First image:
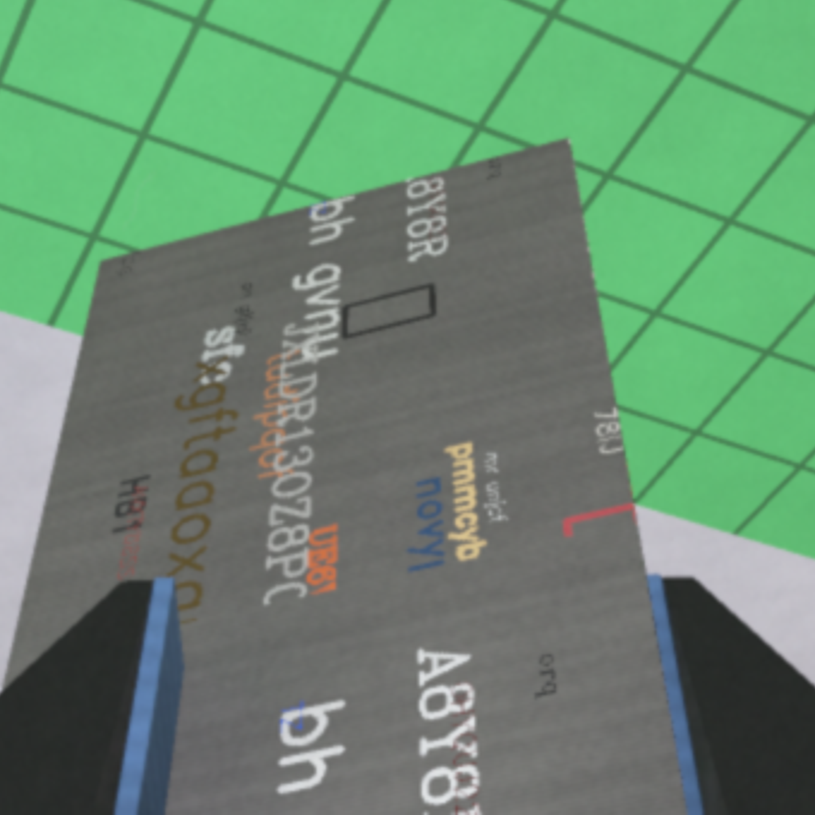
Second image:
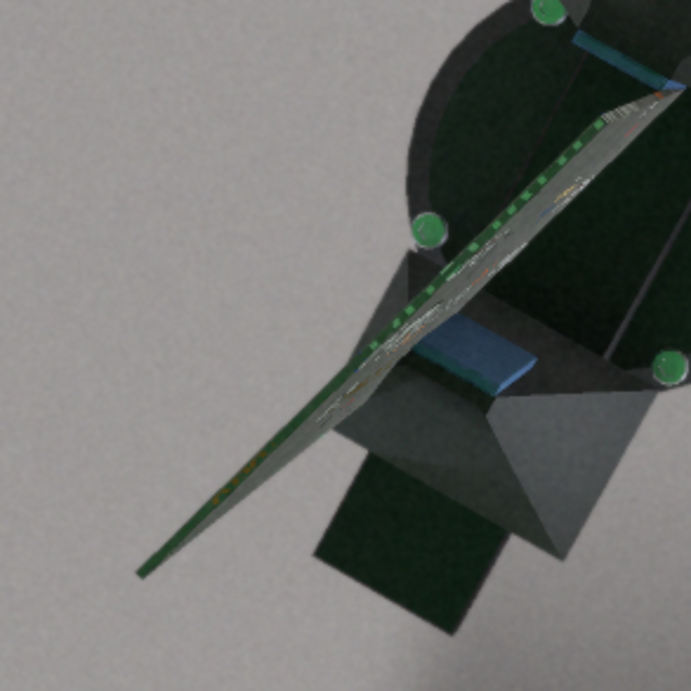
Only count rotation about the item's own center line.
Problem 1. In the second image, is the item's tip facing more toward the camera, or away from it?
Toward
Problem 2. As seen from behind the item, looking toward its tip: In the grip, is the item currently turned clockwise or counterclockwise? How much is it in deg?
17° counterclockwise
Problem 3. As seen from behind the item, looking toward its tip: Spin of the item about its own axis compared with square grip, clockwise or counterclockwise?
Counterclockwise
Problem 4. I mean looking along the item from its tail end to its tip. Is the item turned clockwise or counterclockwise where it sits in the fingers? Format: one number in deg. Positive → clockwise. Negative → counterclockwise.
-17
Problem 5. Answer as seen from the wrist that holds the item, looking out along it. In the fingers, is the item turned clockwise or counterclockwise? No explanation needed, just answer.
Counterclockwise
